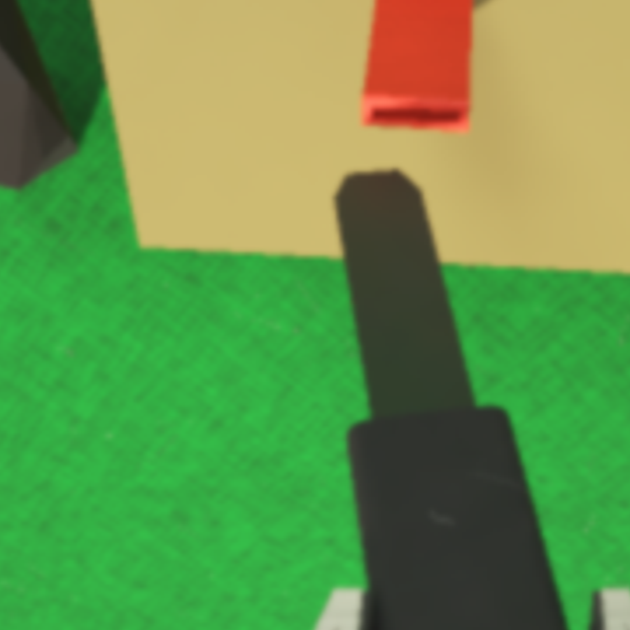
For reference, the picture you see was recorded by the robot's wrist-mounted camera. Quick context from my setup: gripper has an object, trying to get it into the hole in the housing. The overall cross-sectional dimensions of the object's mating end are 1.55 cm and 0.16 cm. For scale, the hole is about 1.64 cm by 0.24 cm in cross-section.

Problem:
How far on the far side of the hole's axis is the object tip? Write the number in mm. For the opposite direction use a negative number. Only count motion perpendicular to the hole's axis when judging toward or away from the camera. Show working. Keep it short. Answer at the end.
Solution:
Tip at x=372, y=172, hole at x=416, y=115
Gap along the axis ≈ 12.5 mm
Pushed straight in, it lands at x=376, y=136
Its miss has a component of 26.6 px to the far side
Scale that way ≈ 5.28 px/mm
Offset = 26.6 / 5.28 = 5.0 mm
Answer: +5.0
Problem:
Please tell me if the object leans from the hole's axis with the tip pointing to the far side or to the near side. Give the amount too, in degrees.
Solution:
2° to the far side
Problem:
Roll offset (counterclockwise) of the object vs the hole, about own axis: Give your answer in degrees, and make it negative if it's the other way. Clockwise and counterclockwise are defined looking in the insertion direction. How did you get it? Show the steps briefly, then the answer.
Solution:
Across its tip, its midline runs from x=346, y=175 to x=398, y=170
Matched to the hole, that would run from x=346, y=173 to x=398, y=171
So it's rolled about 3° counterclockwise
Answer: +3
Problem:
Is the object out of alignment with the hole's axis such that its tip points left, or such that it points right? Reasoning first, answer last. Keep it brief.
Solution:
Tip at x=372, y=172
50 mm back along its center line: x=409, y=346
If it were straight, that would be at x=352, y=349
The difference has a component of 56.7 px right
At about 6.56 px/mm, that's 56.7 / 6.56 = 8.6 mm
Its back end leans asin(8.6 / 50) = 10° that way, so its tip points left
Answer: Left
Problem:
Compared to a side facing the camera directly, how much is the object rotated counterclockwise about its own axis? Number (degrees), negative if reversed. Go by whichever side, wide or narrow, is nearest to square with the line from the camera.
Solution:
-7
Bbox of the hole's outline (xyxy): [370, 105, 461, 124]
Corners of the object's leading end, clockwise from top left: x=346, y=173, x=398, y=168, x=398, y=172, x=346, y=177
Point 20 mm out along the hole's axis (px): x=411, y=174
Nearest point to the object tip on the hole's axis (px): x=413, y=151
